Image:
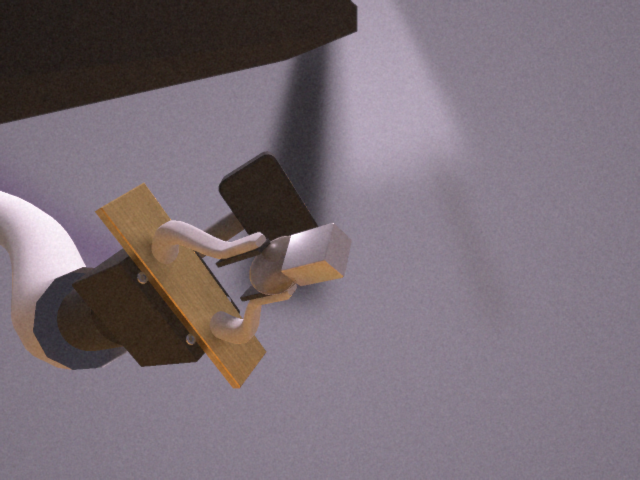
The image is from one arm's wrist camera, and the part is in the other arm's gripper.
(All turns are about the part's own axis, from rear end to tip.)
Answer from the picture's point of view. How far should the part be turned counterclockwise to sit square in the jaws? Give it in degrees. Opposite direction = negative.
-23.9
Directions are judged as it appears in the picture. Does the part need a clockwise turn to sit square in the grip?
Yes
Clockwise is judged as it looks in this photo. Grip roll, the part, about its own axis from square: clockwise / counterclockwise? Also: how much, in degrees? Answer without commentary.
Counterclockwise, 23.9 degrees
